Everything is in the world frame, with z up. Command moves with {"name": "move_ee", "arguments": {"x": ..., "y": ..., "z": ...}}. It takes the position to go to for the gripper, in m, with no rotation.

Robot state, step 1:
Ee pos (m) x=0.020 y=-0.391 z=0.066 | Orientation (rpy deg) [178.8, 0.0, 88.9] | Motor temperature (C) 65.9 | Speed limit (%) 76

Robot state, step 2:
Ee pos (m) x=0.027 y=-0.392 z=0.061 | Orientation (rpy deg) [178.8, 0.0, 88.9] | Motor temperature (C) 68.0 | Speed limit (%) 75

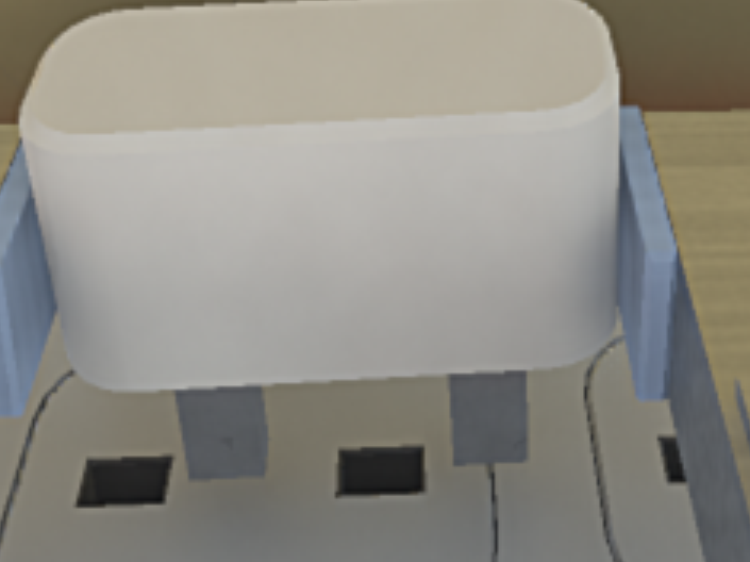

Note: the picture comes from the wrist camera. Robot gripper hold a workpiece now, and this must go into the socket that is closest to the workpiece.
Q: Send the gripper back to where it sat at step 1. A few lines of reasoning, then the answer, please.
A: Now at x=0.027 y=-0.392 z=0.061
Move by x=-0.007 y=0.001 z=0.005
x: 0.027 - 0.007 = 0.020
y: -0.392 + 0.001 = -0.391
z: 0.061 + 0.005 = 0.066
=> {"name": "move_ee", "arguments": {"x": 0.020, "y": -0.391, "z": 0.066}}
